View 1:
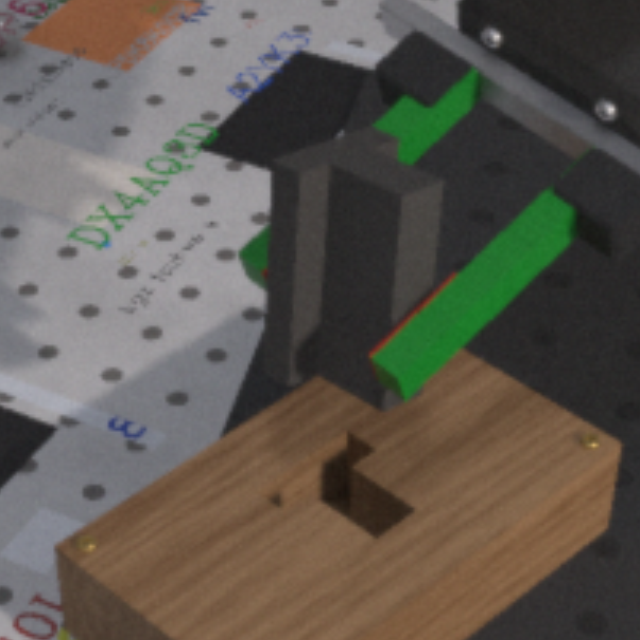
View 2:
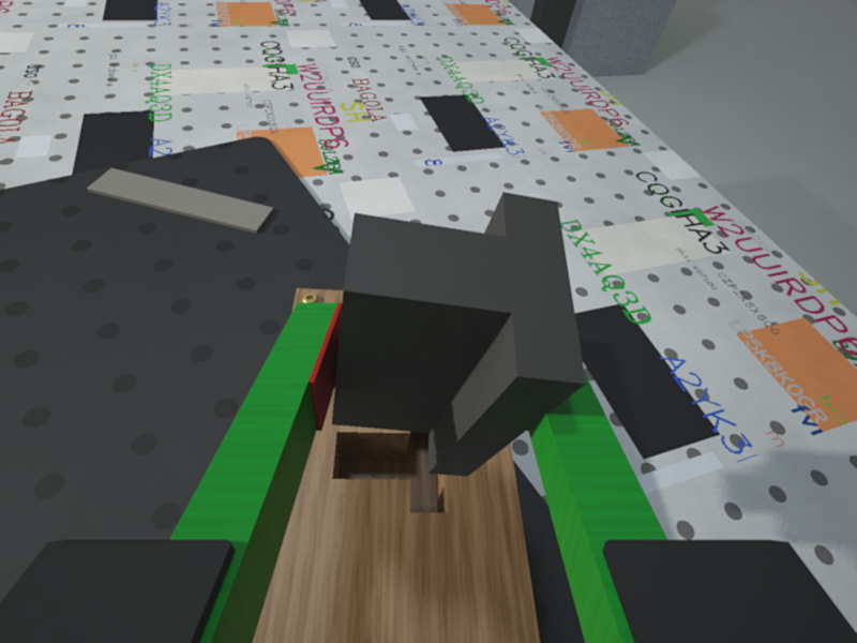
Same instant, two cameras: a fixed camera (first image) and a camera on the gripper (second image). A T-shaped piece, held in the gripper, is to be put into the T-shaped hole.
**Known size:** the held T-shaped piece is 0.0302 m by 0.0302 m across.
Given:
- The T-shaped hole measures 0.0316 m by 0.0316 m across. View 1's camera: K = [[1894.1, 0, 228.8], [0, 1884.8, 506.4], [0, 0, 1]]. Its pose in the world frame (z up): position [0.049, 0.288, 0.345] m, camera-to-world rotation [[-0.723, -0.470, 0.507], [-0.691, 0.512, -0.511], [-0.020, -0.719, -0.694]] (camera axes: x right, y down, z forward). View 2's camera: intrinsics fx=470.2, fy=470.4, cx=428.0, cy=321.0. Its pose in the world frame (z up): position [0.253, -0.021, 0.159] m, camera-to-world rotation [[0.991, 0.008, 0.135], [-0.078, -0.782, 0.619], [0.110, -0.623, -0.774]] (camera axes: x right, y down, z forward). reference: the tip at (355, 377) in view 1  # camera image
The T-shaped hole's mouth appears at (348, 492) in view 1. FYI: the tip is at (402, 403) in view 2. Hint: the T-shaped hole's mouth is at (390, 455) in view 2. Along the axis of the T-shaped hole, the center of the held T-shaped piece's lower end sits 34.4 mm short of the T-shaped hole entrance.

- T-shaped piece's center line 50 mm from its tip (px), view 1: (370, 176)
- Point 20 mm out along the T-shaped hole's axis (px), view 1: (350, 430)
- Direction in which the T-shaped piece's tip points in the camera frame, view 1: [-0.03, 0.83, 0.56]
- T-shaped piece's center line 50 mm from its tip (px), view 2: (458, 277)
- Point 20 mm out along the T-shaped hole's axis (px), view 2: (394, 423)
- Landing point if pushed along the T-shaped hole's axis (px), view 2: (394, 462)
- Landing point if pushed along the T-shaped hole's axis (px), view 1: (351, 485)

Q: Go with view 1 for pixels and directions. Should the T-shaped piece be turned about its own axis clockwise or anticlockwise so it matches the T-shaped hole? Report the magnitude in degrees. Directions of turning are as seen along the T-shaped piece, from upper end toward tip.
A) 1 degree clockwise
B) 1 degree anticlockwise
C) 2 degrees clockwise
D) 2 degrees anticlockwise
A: D

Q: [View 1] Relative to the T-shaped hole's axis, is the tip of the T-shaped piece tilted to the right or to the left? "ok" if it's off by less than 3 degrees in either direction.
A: ok

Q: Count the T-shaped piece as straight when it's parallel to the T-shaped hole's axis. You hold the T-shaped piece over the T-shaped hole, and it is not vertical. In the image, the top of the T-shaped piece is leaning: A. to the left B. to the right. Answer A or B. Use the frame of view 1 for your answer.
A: B

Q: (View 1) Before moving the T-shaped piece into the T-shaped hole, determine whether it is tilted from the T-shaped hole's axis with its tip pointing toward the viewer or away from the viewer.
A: Toward

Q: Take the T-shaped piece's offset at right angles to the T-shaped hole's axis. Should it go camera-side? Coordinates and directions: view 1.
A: Yes.

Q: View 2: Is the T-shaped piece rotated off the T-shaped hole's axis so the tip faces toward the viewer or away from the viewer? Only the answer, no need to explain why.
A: Away

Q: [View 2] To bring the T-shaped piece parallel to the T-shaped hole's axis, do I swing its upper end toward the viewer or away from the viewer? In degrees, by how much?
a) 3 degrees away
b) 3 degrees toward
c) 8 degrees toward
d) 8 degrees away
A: d
